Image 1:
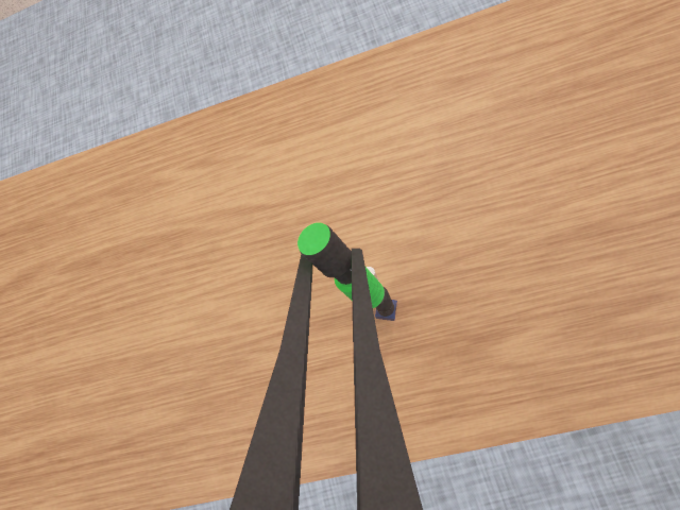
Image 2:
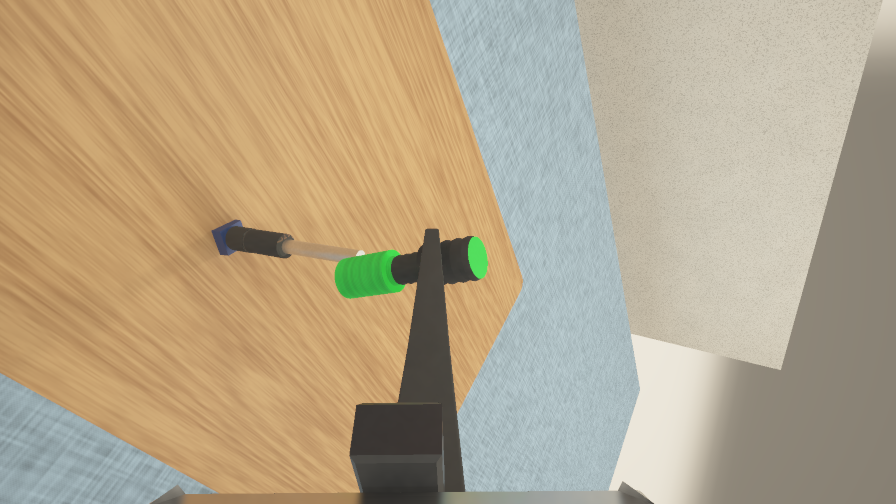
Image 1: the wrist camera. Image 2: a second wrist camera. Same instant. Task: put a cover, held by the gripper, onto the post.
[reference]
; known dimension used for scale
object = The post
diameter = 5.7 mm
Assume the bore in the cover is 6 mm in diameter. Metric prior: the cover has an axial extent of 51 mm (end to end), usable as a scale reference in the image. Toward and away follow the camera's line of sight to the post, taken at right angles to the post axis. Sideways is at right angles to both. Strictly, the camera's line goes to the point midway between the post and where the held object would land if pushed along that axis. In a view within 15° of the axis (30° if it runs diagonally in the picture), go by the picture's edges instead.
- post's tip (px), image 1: [368, 272]
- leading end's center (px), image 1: [369, 294]
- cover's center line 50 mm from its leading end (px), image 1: [314, 239]
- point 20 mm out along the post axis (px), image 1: [361, 257]
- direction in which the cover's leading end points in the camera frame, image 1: [0.43, 0.45, 0.78]
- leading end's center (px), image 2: [348, 278]
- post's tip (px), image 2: [360, 258]
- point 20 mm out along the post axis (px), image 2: [406, 265]
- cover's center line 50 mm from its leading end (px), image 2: [476, 257]
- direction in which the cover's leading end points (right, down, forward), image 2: [-0.85, 0.14, 0.50]
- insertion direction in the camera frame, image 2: [-0.87, -0.13, 0.48]
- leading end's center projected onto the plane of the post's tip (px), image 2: [343, 277]
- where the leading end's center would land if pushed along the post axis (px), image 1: [369, 295]
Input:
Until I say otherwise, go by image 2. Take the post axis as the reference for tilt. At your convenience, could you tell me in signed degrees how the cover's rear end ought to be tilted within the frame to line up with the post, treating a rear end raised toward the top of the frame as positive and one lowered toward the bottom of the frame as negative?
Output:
-15°
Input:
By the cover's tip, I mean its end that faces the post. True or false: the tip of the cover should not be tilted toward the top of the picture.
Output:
False
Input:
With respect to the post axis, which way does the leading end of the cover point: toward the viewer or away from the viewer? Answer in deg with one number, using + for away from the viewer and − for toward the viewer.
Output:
4
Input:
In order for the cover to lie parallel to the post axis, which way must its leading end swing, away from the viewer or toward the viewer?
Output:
toward
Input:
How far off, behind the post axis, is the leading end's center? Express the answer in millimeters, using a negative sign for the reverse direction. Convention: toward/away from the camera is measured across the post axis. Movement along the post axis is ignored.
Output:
-7.4
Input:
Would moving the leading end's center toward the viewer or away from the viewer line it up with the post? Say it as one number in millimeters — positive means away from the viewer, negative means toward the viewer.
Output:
7.4
